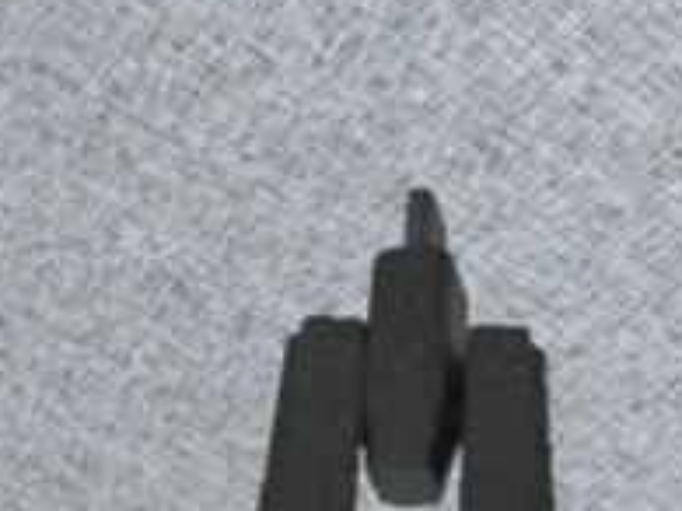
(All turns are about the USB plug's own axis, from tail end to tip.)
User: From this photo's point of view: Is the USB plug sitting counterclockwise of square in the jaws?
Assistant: Yes
